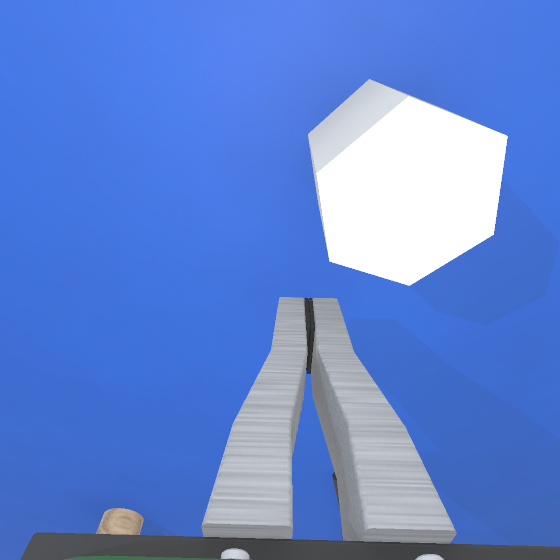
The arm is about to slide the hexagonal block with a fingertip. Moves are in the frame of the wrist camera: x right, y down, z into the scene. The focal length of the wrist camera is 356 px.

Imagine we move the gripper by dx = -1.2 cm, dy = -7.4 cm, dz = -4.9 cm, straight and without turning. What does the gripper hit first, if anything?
The hexagonal block

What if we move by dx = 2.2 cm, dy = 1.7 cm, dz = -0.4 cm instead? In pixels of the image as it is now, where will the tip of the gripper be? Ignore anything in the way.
(366, 368)

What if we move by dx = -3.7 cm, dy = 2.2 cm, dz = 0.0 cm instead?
(211, 378)

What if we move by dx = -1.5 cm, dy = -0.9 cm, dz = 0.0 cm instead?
(267, 299)
